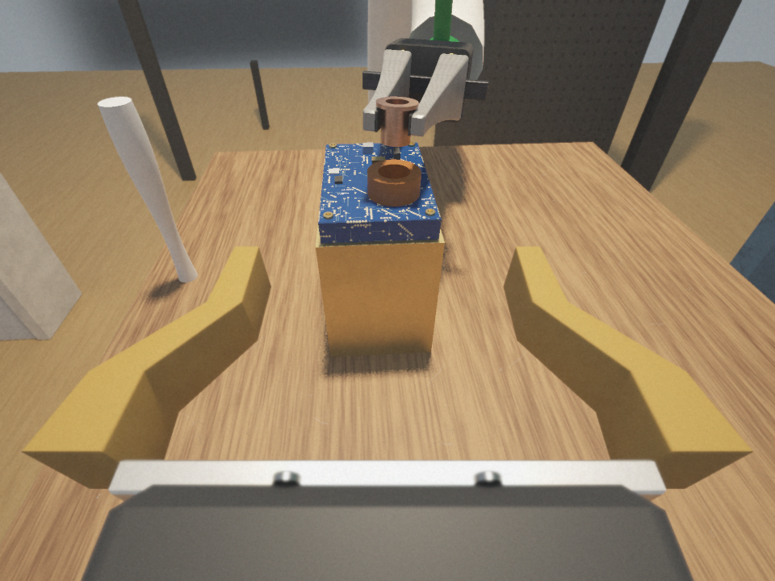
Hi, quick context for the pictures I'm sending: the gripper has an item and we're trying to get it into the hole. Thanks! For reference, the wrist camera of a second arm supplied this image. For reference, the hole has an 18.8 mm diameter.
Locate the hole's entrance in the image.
[394, 171]

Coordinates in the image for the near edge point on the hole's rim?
[394, 178]

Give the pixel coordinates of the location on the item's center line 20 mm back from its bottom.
[397, 103]

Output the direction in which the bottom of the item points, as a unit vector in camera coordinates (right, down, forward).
[-0.04, 0.79, 0.61]

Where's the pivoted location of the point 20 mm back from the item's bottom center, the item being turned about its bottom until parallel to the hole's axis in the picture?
[396, 104]

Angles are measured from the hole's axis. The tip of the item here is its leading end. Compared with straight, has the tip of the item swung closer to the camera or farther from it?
closer

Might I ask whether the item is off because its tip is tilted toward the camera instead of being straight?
Yes

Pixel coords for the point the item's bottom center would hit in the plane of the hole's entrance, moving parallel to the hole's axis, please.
[394, 170]

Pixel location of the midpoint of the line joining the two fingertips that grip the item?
[392, 123]

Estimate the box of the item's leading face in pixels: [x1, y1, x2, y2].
[380, 137, 410, 146]

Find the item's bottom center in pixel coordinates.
[395, 141]

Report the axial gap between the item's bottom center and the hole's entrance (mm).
17.0 mm
